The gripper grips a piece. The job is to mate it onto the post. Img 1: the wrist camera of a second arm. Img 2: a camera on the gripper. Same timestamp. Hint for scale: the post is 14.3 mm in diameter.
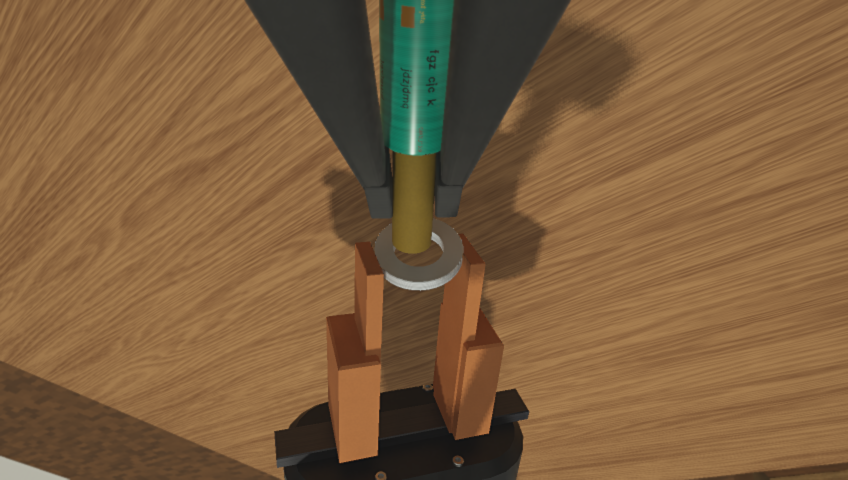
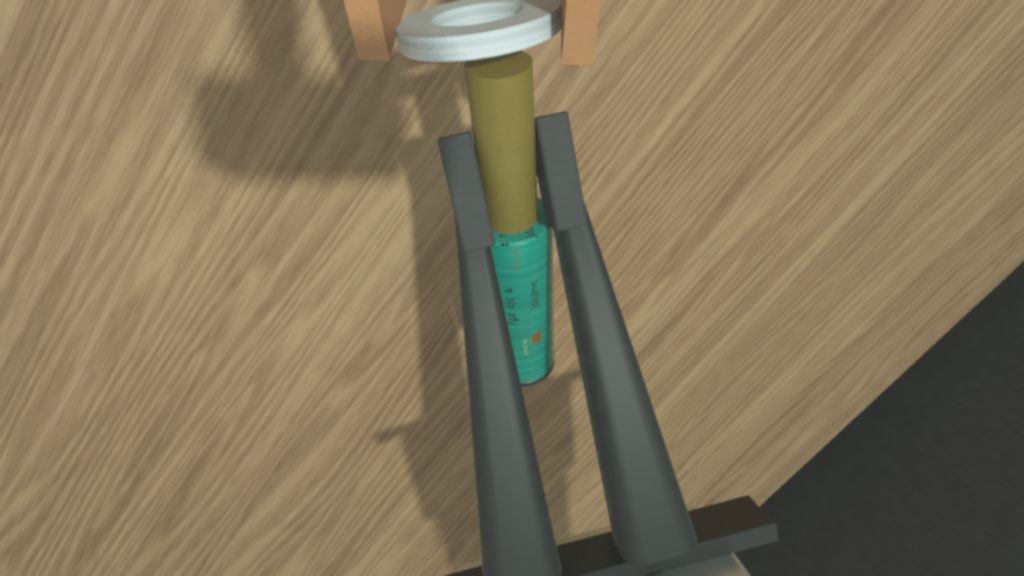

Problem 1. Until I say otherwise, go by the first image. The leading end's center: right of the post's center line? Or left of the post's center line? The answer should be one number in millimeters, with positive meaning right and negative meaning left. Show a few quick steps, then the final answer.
Leading end at [418, 247], post at [411, 241]
Gap along the axis ≈ 4.8 mm
Pushed straight on, it lands at [419, 237]
Its miss has a component of 7.2 px right
Scale that way ≈ 2.73 px/mm
Offset = 7.2 / 2.73 = 2.6 mm
=> +2.6
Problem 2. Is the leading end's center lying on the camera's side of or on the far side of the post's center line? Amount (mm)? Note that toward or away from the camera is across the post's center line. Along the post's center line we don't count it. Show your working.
The first image: leading end at [418, 247], post at [411, 241]
The second image: leading end at [481, 36], post at [498, 62]
Let g be the gap along the axis, d the offset away from the first image's camera, and s the offset to the right in the first image
s ≈ 2.6 mm
In the first image it looks 2.2 mm out along the axis: 0.79 g - 0.62 d + 0.01 s = 2.2
In the second image it looks 5.2 mm out along the axis: 0.91 g + 0.4 d - 0.08 s = 5.2
Solving: g = 4.8 mm, d = 2.6 mm
=> Far side, 2.6 mm
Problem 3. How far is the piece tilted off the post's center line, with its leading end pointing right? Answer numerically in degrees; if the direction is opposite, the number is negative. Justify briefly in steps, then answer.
Leading end at [418, 247]
10 mm back along its center line: [418, 264]
If it were straight, that would be at [417, 267]
The difference has a component of 0.7 px right
At about 2.59 px/mm, that's 0.7 / 2.59 = 0.3 mm
Its back end leans asin(0.3 / 10) = 2° that way, so its leading end points left
=> -2
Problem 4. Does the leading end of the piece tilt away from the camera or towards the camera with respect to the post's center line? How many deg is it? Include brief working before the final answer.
Leading end at [418, 247]
10 mm back along its center line: [418, 264]
If it were straight, that would be at [417, 267]
The difference has a component of 2.8 px away from the camera
At about 1.69 px/mm, that's 2.8 / 1.69 = 1.7 mm
Its back end leans asin(1.7 / 10) = 10° that way, so its leading end points towards the camera
=> Towards, 10°
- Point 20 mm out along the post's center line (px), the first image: [410, 281]
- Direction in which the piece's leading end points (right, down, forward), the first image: [0.01, -0.68, -0.73]
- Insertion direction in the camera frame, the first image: [0.04, -0.79, -0.61]
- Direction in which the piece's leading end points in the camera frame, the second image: [0.13, 0.78, 0.61]
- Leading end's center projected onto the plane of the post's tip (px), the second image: [483, 59]
